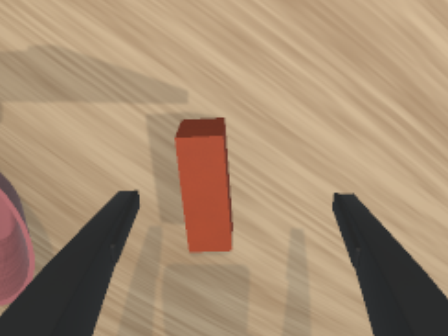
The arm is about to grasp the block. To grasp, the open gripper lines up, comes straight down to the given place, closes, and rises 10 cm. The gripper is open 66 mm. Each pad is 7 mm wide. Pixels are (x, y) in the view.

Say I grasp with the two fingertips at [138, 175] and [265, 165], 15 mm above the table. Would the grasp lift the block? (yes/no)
yes
